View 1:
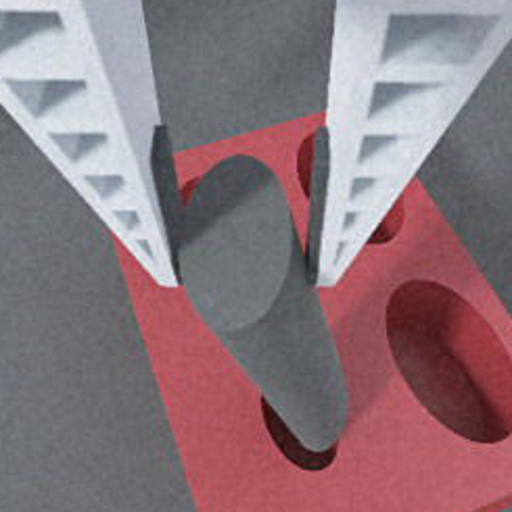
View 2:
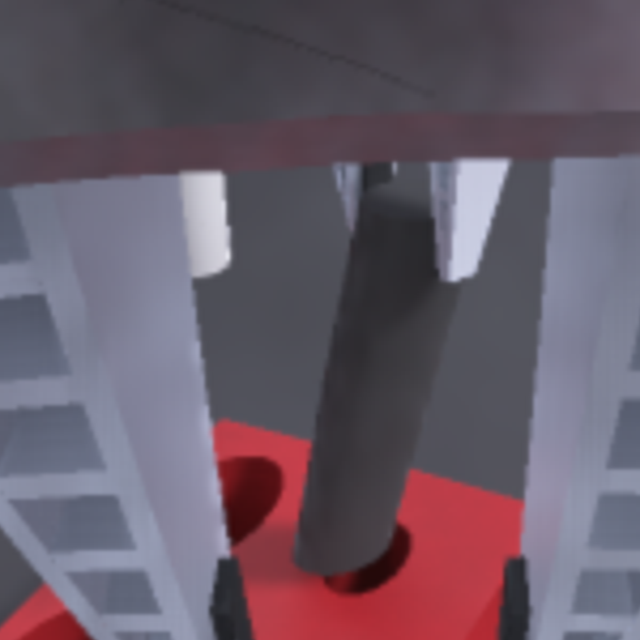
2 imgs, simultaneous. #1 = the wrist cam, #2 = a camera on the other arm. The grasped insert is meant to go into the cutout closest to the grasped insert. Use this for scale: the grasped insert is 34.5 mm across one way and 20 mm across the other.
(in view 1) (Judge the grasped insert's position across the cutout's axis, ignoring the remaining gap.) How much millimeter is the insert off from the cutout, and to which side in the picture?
4.6 mm to the right
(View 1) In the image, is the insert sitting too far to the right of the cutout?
Yes
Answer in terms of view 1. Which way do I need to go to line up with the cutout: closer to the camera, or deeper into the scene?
Closer to the camera.
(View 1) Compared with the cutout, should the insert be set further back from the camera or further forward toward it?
Further forward
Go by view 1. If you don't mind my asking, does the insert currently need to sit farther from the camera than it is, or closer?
closer
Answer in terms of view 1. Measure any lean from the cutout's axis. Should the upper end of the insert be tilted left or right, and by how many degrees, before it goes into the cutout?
Right, 9.9 degrees
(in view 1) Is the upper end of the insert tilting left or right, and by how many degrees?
Left, 9.9 degrees
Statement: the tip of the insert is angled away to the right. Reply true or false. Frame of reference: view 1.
true
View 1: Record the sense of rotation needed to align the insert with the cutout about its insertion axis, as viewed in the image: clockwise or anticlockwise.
anticlockwise
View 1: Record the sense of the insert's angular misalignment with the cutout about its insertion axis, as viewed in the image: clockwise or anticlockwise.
clockwise
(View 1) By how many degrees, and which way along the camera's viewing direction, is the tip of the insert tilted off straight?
7.6° away from the camera
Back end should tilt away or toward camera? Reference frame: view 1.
away
